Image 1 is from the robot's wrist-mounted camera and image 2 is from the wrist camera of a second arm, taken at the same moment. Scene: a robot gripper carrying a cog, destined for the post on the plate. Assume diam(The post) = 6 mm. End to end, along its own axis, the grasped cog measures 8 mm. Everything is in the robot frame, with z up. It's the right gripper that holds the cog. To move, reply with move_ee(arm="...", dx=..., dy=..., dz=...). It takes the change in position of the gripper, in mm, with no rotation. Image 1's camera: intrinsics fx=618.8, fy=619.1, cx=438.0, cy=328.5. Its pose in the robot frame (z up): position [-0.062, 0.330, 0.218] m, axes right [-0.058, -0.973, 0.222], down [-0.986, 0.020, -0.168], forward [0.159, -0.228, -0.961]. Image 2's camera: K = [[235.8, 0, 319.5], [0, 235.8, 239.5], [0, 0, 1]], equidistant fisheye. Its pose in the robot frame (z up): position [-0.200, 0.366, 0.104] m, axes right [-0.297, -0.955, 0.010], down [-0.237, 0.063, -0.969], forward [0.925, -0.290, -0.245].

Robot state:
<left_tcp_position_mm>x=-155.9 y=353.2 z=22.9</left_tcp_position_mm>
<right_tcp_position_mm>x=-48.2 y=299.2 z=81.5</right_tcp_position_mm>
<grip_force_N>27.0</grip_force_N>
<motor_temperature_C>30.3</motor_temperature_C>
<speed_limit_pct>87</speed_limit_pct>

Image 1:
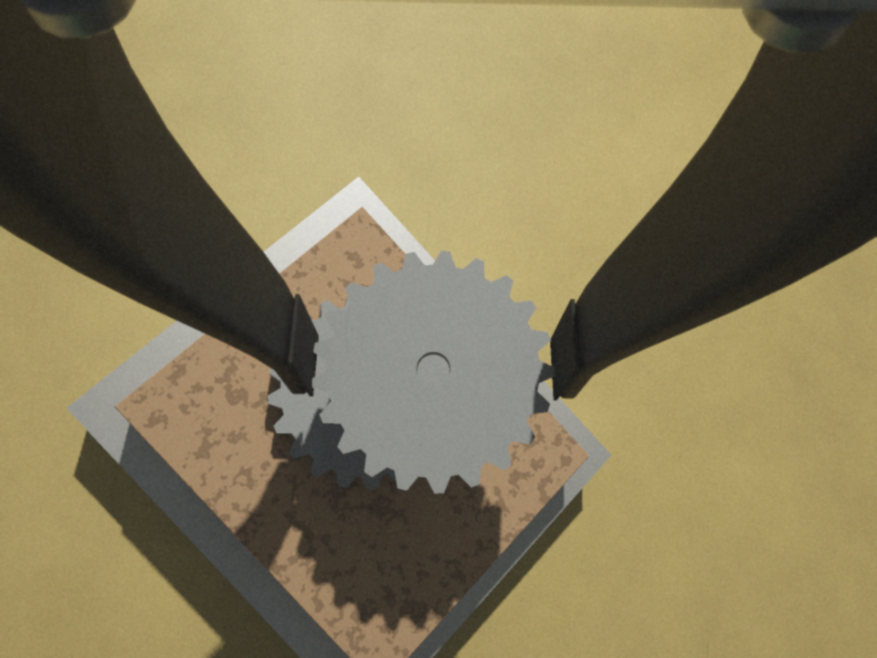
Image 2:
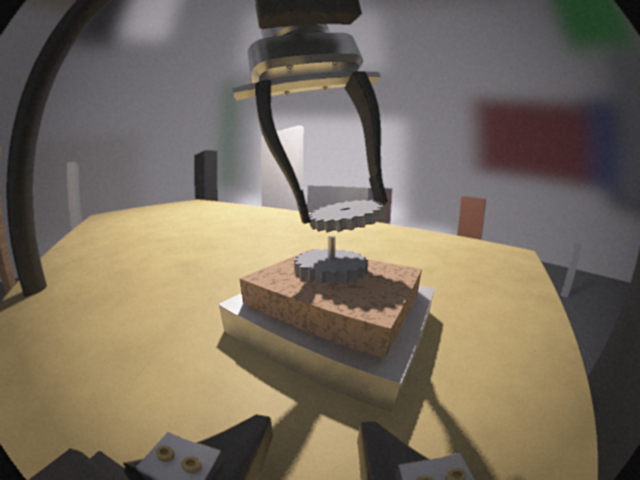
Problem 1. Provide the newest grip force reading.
27.0 N
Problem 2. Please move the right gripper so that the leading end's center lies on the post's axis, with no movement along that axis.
move_ee(arm="right", dx=-1.5, dy=11.6, dz=0.0)
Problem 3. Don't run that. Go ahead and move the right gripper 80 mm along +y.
move_ee(arm="right", dx=0.0, dy=80.0, dz=0.0)
